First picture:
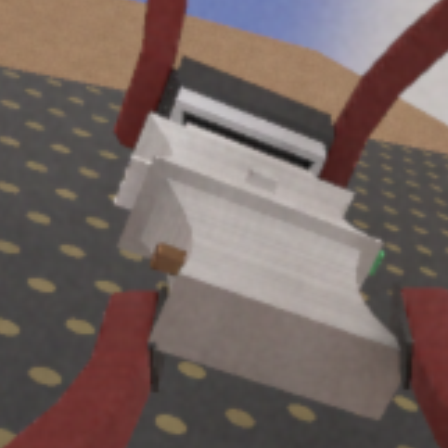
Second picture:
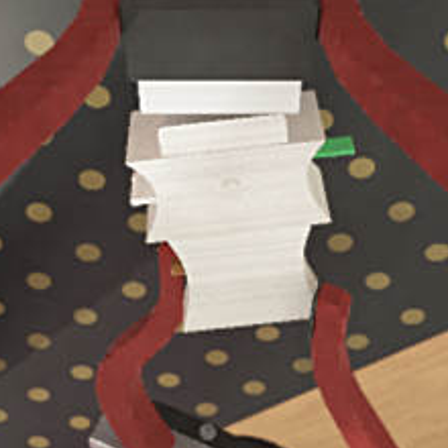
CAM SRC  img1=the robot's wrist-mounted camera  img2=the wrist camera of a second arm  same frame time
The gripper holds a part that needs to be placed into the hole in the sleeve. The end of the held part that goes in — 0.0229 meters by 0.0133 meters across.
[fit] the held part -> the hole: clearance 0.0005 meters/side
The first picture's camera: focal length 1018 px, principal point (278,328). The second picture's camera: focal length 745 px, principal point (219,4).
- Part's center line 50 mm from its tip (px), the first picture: (273,314)
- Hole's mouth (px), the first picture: (234,173)
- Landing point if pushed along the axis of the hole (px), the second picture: (219,81)
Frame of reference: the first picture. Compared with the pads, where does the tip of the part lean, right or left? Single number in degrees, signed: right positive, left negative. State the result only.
-7.8
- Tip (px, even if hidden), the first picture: (233,181)
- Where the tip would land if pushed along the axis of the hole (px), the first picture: (234,172)
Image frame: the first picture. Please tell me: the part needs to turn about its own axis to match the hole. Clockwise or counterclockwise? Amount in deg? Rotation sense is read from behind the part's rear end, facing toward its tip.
Counterclockwise, 2.2 deg
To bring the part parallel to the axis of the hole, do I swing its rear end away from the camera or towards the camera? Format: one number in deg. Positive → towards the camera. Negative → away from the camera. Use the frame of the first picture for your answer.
-1.4
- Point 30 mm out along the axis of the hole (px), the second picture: (219,192)
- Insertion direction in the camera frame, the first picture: [0.00, -0.48, 0.88]
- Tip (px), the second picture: (219,99)
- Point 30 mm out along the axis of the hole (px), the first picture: (227,243)
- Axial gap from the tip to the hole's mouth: 4.4 mm
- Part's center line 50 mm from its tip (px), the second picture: (247,277)
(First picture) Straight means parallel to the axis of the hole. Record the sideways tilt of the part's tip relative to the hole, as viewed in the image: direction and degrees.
Left, 7.6°
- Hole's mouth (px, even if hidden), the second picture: (219,80)
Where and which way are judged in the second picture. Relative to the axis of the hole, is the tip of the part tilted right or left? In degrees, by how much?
Left, 6.9 deg
